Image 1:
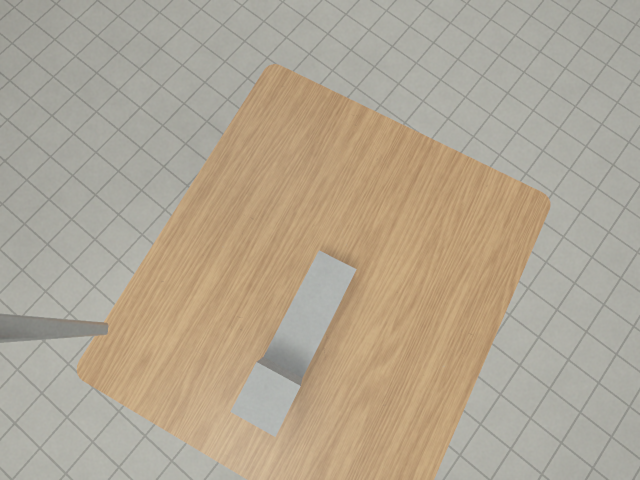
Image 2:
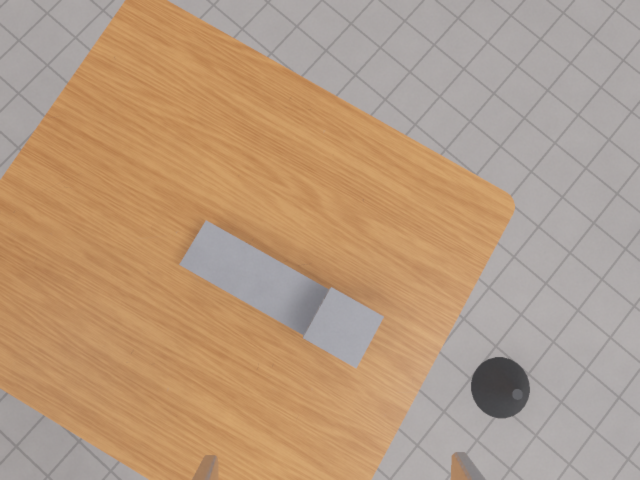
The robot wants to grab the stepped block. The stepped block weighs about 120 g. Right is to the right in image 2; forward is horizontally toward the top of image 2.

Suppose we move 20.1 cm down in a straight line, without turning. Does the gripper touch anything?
Yes.
